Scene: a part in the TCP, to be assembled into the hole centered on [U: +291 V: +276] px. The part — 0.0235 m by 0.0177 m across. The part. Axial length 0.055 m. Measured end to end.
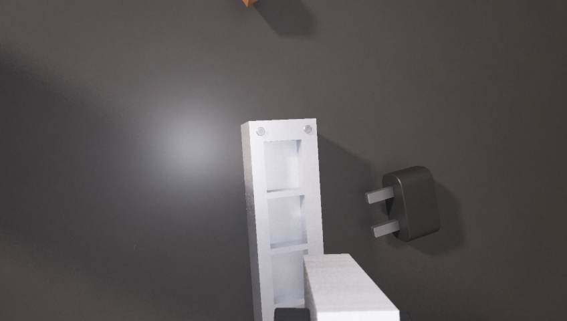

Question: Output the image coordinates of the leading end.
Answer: (326, 285)

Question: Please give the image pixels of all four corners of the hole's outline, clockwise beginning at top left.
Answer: (270, 255), (307, 249), (310, 296), (274, 304)

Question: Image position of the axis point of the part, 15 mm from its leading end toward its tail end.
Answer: (332, 299)

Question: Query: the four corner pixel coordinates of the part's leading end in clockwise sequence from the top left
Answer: (303, 254), (348, 253), (351, 316), (304, 317)

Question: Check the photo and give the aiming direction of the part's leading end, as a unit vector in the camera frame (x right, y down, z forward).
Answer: [0.00, 0.07, 1.00]

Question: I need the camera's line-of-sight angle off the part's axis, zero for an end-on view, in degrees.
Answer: 19

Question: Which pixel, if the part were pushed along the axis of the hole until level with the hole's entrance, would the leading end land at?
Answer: (289, 248)

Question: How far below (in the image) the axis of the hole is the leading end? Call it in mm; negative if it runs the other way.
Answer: -15.3

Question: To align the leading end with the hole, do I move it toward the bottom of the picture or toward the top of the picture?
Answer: Down

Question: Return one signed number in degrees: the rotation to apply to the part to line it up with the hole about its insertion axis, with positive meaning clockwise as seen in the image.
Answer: -3

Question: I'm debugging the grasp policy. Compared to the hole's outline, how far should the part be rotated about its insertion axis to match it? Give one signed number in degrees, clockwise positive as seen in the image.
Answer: -3°

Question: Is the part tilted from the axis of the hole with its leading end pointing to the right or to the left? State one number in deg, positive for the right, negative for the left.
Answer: 16

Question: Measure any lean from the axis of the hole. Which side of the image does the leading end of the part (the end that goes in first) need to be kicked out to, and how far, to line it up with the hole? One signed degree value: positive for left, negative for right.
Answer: 16°

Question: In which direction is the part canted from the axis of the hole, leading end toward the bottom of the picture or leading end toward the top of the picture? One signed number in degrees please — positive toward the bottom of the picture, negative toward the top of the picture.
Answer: 6

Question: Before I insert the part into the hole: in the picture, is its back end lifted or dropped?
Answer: Lifted
